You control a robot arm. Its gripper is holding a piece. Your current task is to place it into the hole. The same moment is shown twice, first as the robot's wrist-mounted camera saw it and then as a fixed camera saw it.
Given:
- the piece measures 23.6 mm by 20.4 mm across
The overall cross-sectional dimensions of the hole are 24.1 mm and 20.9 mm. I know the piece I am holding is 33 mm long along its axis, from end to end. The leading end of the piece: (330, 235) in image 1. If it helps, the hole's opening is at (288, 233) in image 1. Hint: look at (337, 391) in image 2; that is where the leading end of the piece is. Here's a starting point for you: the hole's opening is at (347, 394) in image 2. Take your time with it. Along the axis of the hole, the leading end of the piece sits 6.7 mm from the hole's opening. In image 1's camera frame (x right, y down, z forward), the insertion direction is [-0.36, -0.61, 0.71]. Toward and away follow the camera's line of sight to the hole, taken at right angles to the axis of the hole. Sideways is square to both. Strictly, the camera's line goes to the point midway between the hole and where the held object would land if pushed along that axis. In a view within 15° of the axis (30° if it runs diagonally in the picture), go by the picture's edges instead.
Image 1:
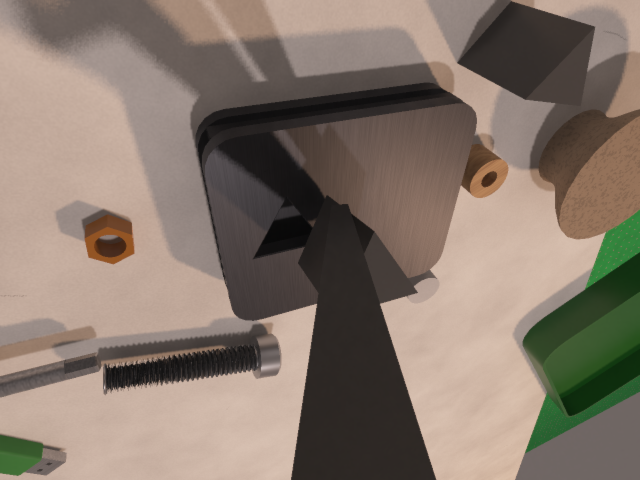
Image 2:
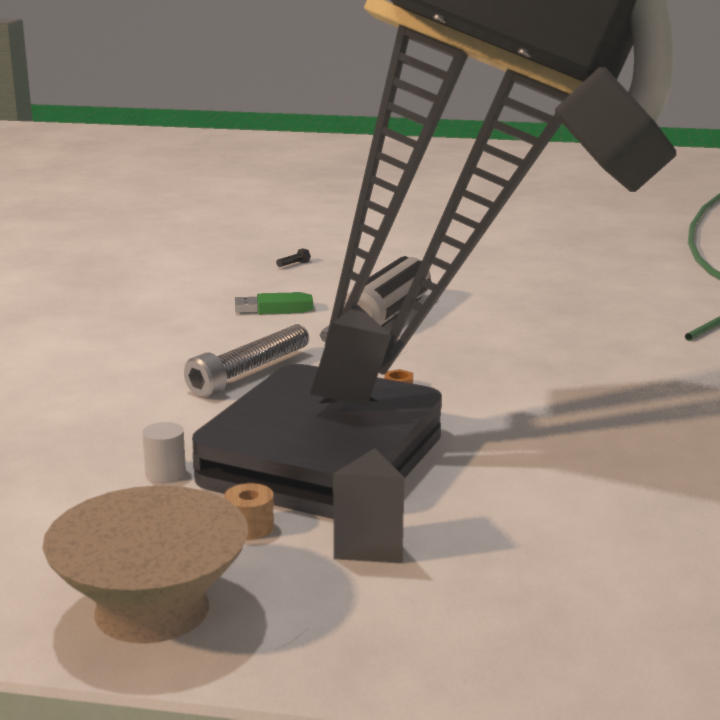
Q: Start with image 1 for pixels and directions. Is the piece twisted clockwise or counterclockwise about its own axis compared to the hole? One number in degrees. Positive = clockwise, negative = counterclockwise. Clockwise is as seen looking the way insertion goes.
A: 0.0

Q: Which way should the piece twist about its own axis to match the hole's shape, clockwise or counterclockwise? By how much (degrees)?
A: 0.0°

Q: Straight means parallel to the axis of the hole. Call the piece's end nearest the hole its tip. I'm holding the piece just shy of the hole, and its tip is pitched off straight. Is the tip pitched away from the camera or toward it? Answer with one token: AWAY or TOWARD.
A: AWAY

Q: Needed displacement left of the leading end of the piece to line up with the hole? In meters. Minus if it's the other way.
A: 0.0115

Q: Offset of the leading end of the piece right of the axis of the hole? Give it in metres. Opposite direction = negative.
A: 0.0115
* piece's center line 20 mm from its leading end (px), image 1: (356, 260)
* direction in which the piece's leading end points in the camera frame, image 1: [-0.34, -0.36, 0.87]
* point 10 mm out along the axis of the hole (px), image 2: (347, 372)
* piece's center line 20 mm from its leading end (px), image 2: (351, 348)
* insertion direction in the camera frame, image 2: [0.00, 0.93, 0.38]
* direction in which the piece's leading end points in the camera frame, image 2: [-0.28, 0.84, 0.47]
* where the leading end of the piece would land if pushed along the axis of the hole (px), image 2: (337, 406)
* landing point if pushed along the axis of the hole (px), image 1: (323, 223)

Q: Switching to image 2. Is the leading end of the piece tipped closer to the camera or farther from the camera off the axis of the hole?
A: farther

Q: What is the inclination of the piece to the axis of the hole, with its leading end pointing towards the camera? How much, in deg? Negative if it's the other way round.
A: -7.3
